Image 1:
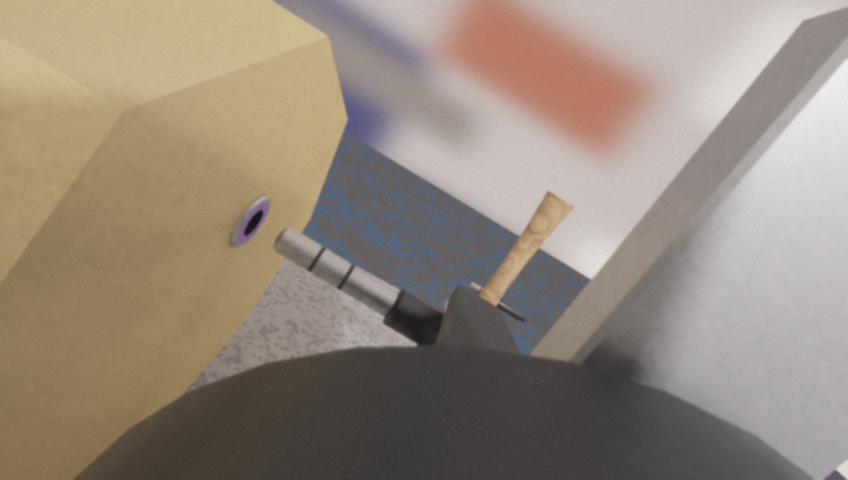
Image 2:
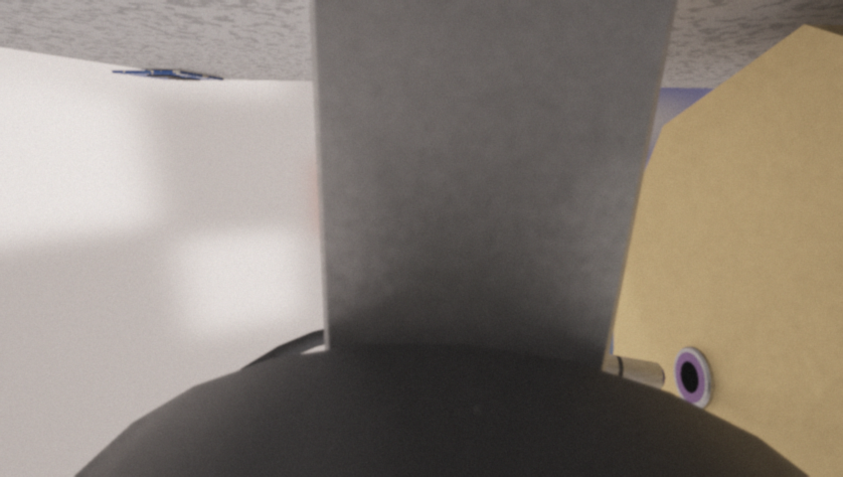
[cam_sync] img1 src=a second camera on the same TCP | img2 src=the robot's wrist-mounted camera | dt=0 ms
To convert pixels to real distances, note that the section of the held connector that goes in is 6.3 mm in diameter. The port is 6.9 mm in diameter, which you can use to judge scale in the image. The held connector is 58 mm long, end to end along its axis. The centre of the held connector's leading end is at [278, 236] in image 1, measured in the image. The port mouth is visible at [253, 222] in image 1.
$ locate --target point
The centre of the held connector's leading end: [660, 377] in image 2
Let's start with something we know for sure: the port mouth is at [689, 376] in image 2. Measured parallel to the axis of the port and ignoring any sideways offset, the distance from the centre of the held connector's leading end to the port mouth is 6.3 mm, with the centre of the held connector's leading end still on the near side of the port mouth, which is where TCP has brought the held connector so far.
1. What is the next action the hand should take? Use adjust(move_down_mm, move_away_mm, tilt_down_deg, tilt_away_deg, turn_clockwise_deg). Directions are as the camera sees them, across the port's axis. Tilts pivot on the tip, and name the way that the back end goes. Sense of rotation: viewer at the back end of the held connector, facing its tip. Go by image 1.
adjust(0.2, 0.6, -1, -6, 0)
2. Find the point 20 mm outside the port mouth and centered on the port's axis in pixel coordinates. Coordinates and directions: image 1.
[333, 269]
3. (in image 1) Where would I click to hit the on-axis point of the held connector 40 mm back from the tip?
[429, 327]
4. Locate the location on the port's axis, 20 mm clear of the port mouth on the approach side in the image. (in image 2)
[596, 369]
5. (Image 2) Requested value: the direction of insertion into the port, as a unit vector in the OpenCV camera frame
[1.00, 0.06, -0.08]
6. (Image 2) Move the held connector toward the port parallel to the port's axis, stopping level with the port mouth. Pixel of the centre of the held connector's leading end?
[690, 380]
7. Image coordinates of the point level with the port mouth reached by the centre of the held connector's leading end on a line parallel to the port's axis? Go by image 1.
[253, 221]
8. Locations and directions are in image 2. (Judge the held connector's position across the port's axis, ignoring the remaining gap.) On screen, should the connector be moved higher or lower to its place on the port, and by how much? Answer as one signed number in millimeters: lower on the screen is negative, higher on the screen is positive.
+0.6 mm
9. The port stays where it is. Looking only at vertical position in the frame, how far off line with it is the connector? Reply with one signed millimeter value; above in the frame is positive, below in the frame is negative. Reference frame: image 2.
-0.6 mm
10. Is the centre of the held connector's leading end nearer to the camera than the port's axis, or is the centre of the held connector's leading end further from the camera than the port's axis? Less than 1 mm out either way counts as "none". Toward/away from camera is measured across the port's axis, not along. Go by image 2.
none
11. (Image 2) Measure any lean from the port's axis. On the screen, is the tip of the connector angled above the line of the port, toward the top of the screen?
No
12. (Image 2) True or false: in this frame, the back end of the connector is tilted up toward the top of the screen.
True
